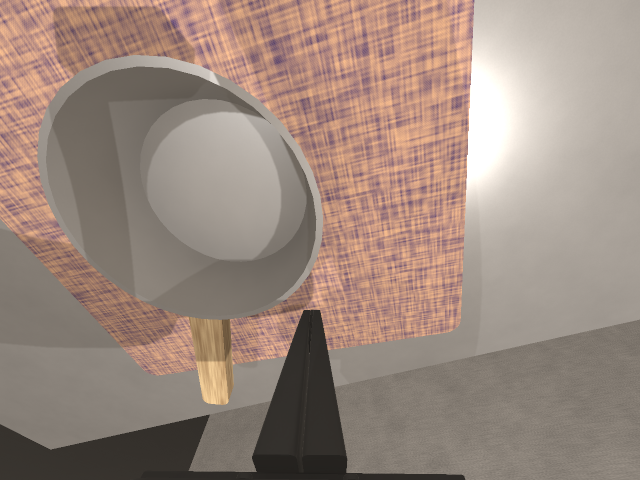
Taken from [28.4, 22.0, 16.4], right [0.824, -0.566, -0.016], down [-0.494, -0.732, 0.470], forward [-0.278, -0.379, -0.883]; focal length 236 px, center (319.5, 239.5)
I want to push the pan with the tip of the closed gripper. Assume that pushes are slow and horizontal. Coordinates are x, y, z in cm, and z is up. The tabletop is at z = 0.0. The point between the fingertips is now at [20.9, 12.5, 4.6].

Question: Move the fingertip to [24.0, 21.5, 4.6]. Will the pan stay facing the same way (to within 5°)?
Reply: No.

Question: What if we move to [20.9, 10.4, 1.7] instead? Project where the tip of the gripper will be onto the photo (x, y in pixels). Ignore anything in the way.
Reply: [328, 303]

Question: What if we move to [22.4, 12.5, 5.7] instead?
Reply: [329, 318]

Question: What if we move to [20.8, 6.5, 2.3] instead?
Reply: [351, 337]
